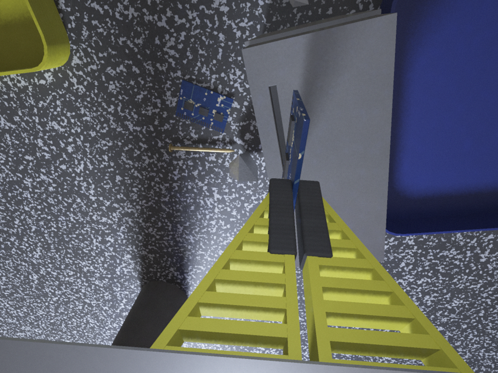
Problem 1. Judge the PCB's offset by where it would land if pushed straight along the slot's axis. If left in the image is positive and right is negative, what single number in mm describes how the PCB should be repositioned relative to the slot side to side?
+2.3 mm
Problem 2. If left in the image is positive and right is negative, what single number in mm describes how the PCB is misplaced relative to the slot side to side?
-2.3 mm
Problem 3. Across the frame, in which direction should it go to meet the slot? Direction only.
left
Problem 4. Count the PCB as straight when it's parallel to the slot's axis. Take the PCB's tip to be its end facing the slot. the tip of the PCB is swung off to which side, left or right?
left
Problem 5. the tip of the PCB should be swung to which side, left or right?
right
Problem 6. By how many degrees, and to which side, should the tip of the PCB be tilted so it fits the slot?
3° to the right
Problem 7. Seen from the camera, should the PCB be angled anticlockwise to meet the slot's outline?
Yes
